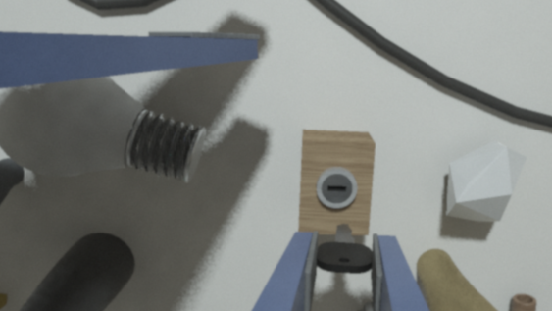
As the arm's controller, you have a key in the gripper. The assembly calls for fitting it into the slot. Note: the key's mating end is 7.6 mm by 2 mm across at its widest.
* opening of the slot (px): [337, 188]
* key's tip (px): [345, 225]
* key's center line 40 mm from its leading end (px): [344, 265]
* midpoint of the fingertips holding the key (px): [344, 253]
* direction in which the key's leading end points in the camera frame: [0.02, -0.21, 0.98]
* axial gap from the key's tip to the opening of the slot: 0.9 mm
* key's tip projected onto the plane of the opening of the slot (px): [345, 224]
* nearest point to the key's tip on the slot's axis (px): [337, 189]

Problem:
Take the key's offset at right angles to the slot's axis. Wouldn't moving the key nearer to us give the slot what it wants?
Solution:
Yes

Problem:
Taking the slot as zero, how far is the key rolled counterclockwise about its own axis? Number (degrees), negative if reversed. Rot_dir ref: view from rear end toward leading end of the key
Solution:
0

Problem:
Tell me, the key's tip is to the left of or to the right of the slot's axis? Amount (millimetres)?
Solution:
right, 0.6 mm

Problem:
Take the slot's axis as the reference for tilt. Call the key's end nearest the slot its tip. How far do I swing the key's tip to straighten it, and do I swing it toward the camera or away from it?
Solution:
2°, toward the camera
